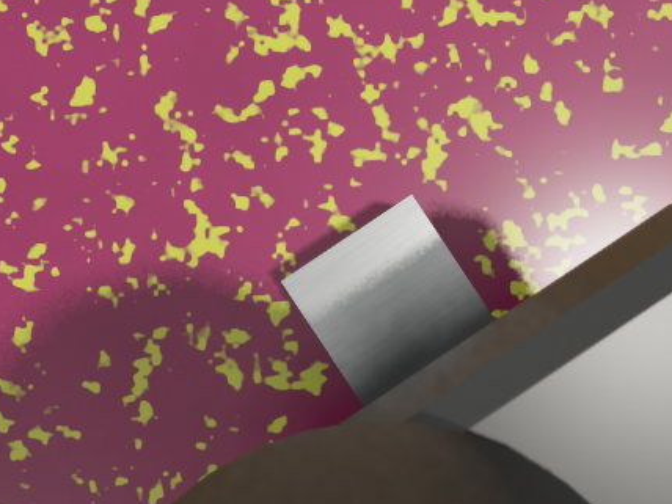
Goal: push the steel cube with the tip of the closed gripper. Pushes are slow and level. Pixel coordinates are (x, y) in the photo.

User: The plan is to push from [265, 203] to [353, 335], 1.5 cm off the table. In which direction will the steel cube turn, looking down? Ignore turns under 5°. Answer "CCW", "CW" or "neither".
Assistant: CCW
